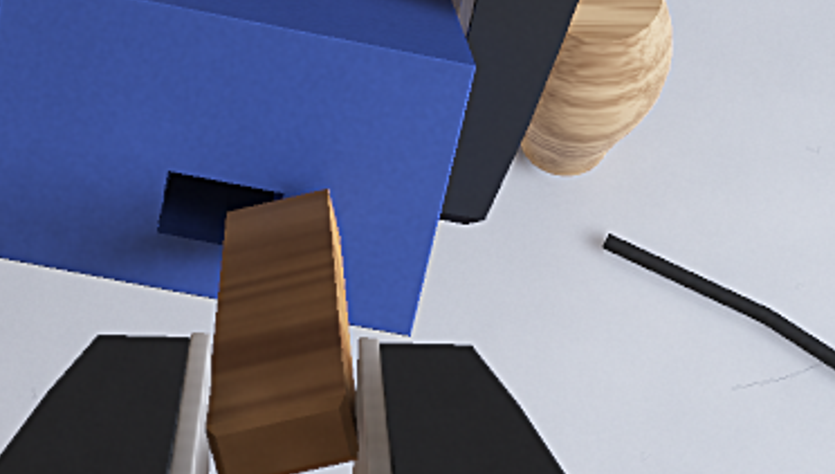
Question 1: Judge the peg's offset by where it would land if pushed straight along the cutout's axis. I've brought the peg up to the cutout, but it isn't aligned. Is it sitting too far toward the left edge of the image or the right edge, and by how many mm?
The right edge, 6.7 mm
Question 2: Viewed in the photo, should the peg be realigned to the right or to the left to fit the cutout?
Left
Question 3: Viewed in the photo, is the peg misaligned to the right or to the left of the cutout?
Right
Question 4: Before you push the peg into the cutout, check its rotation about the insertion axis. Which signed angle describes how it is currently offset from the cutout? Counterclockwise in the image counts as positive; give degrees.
+25°
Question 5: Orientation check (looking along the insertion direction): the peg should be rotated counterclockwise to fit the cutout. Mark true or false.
False
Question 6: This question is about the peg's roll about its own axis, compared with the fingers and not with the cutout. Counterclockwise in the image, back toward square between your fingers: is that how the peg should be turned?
No
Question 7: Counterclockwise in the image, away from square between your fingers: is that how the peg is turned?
Yes
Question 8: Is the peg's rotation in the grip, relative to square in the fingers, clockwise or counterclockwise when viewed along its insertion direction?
Counterclockwise
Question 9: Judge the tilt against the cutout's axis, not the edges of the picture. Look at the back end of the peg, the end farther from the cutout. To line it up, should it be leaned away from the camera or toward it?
Away
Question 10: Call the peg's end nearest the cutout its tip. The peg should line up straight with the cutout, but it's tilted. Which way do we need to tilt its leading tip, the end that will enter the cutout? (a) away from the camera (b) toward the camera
b
